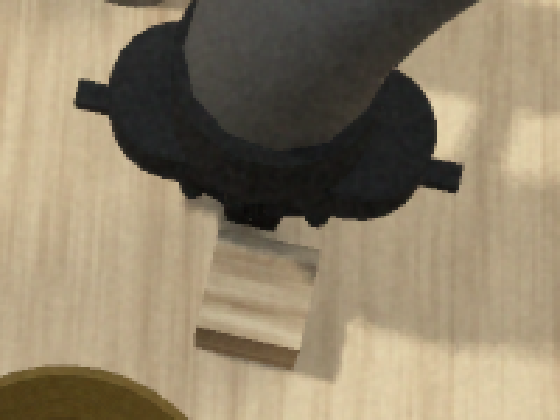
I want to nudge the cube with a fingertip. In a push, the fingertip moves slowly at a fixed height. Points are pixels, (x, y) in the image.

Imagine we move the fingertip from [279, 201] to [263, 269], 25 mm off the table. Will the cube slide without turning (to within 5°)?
Yes
